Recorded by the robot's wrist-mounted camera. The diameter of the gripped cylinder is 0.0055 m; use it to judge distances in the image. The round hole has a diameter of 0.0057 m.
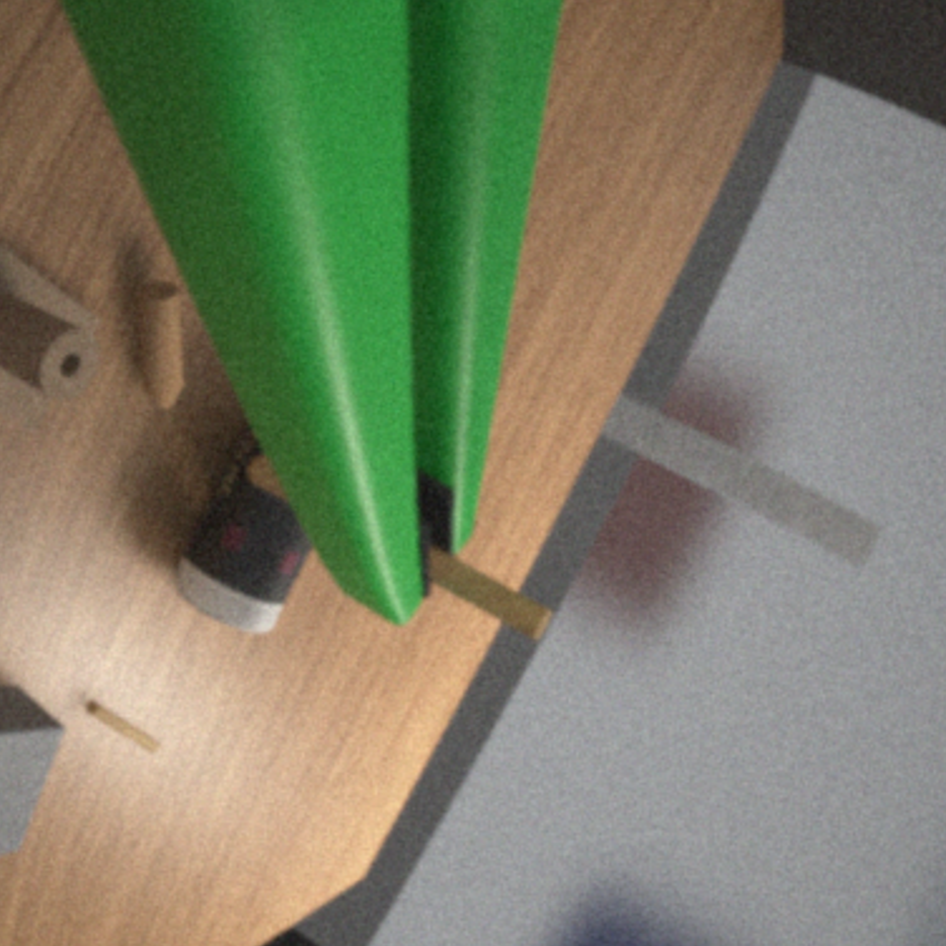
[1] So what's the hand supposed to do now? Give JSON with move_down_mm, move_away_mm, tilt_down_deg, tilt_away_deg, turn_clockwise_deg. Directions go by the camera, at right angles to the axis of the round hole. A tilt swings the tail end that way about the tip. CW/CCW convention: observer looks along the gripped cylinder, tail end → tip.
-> {"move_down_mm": 0.0, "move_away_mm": 0.0, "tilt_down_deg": 0, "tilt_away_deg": 0, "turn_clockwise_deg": 0}

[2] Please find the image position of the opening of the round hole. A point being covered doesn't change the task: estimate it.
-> (70, 365)

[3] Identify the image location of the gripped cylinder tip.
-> (252, 464)

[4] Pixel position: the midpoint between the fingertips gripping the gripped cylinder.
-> (407, 562)

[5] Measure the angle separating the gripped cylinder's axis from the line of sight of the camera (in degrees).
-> 57

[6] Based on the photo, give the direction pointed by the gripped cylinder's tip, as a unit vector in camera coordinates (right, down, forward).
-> [-0.82, -0.47, 0.32]

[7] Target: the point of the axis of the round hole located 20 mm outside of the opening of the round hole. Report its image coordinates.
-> (127, 396)

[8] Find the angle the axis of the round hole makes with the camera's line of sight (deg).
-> 43

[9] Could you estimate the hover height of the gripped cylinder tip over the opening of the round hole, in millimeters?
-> 56

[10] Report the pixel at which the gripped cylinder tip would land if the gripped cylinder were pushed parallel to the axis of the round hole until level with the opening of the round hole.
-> (70, 365)

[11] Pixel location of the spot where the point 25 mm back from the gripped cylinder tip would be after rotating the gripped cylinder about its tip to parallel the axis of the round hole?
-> (358, 523)
